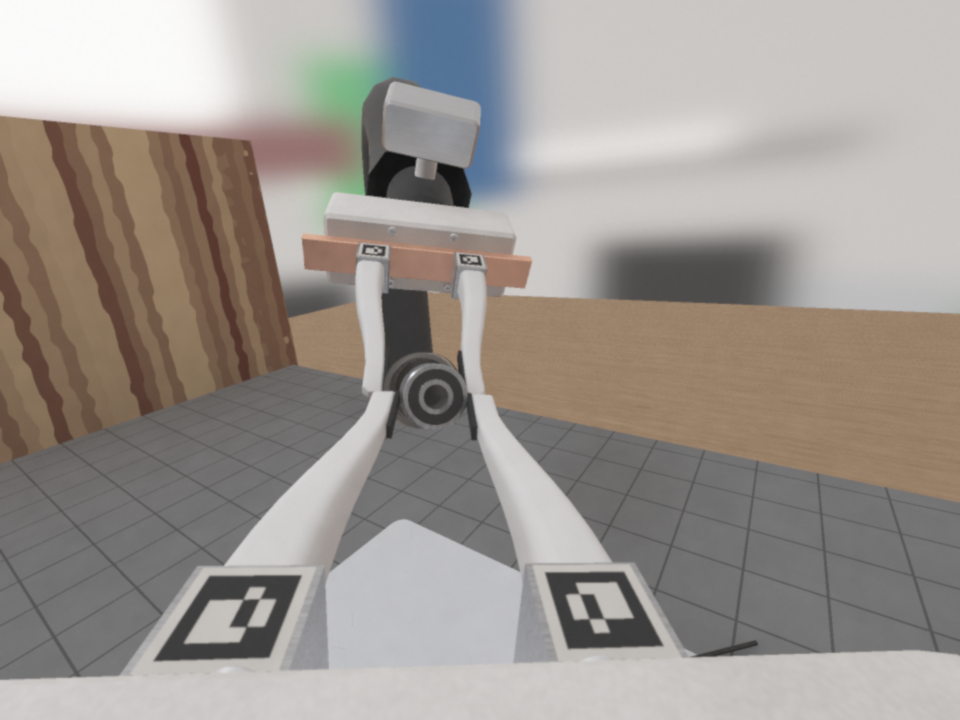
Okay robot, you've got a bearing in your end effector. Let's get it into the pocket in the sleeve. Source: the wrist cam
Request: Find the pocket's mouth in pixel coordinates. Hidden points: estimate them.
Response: (421, 390)
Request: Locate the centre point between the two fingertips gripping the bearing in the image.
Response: (433, 397)
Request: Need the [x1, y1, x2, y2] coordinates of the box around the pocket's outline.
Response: [390, 359, 452, 421]
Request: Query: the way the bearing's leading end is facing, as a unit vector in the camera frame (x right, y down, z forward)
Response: [-0.30, -0.01, 0.96]
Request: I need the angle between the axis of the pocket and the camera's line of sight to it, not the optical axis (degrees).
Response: 7°
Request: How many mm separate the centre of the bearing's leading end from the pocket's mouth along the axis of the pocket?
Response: Can't tell exactly when looking along the axis: about 1 to 18 mm. A look from the side would help.
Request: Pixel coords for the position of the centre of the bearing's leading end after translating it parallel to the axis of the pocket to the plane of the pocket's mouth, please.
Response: (431, 393)
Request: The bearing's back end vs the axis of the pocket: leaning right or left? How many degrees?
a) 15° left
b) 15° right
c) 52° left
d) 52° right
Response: b
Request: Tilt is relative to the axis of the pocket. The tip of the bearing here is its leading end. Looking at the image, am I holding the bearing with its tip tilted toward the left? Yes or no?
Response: Yes
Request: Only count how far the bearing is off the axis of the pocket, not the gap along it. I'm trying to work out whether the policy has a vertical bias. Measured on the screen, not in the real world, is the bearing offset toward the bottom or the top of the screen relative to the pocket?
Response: Bottom
